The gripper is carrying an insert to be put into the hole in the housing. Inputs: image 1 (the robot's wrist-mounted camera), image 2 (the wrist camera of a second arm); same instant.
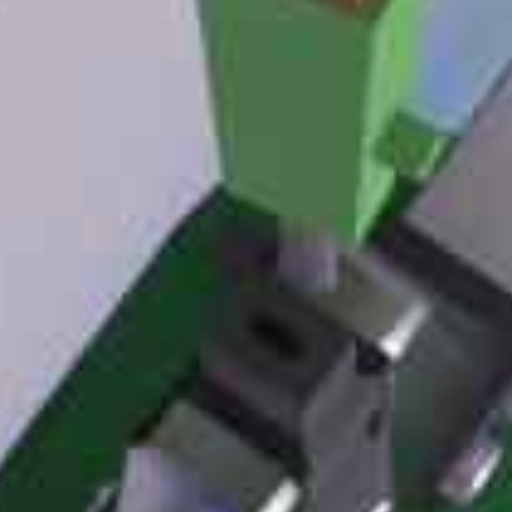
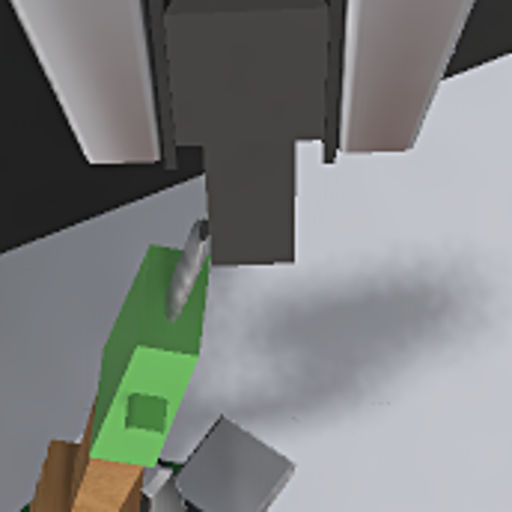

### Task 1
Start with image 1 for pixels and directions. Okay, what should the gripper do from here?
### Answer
Swing the insert's tail end 15° down in the image, pivoting on its tip. Roll it 7° clockwise, as seen from its tail end. Shift the insert 2 mm left and 3 mm down in the image. Then slide it straight in.

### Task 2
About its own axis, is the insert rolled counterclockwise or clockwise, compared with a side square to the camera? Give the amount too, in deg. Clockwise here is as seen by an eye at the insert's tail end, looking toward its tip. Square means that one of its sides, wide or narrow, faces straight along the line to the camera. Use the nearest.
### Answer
clockwise, 28°
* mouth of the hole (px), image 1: (277, 335)
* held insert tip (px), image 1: (307, 287)
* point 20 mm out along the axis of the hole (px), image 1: (272, 265)
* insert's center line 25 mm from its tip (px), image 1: (308, 66)
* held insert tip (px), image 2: (204, 230)
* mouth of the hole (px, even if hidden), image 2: (250, 215)
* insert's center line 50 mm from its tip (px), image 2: (109, 453)
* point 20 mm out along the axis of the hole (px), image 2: (255, 363)
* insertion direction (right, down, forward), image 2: [-0.04, -0.37, -0.93]
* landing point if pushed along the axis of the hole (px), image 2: (203, 216)
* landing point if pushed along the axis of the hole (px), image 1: (308, 292)
